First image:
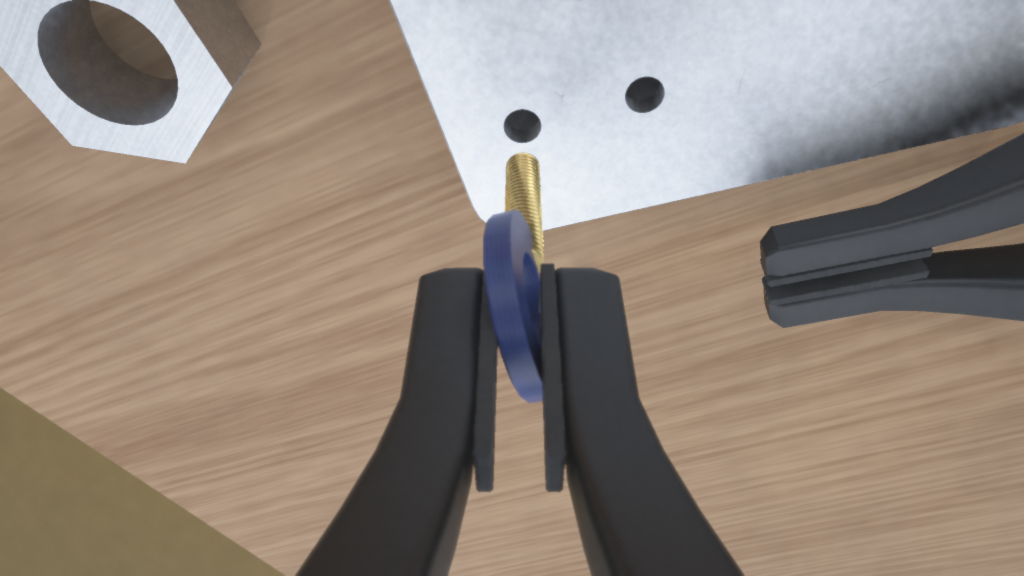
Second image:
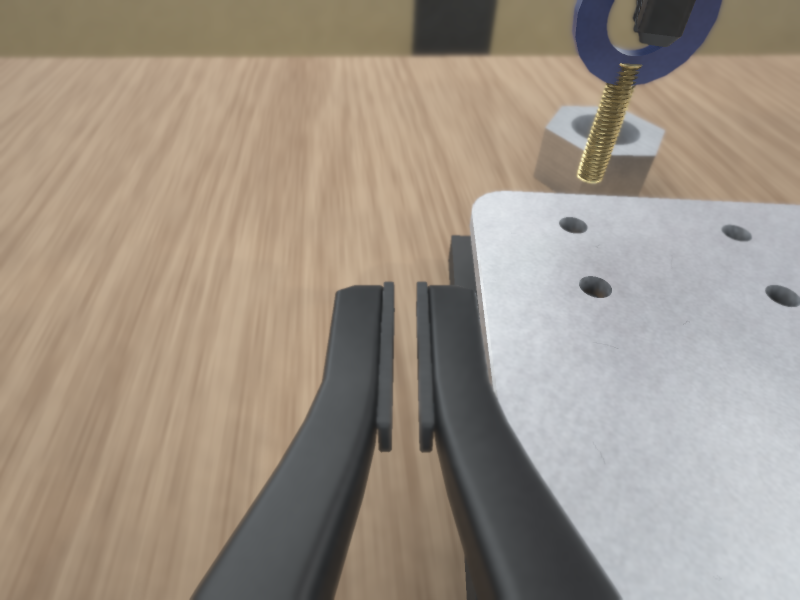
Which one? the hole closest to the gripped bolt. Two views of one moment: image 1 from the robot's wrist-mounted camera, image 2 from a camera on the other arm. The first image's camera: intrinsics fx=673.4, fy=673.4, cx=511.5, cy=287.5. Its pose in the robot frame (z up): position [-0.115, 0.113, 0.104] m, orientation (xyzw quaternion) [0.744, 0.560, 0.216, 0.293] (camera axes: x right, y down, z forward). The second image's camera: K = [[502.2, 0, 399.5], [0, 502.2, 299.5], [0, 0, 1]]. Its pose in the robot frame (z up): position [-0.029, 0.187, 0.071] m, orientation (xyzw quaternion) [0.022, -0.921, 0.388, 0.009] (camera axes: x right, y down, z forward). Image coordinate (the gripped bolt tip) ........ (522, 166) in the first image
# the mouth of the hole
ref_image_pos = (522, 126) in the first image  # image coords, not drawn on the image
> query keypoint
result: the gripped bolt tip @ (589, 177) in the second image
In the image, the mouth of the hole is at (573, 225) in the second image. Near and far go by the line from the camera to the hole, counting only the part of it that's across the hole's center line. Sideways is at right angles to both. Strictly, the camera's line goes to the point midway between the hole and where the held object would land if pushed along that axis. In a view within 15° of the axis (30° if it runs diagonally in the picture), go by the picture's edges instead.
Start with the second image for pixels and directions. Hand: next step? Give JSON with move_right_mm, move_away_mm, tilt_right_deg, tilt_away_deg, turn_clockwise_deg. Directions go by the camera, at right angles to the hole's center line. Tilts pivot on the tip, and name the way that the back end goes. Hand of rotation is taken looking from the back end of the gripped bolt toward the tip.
{"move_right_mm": 0.0, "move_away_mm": 0.0, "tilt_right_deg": 0, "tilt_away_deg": 0, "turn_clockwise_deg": 0}
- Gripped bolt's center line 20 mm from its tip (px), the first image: (523, 256)
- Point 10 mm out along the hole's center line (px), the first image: (522, 161)
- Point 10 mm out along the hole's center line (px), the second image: (587, 183)
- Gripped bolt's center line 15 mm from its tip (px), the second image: (615, 100)
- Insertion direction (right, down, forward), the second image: [-0.03, 0.71, 0.70]
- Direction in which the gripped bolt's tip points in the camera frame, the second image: [-0.03, 0.71, 0.70]
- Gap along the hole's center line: 1.1 cm
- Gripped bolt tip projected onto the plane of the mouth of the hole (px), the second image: (573, 225)
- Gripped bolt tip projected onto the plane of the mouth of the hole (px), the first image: (522, 126)
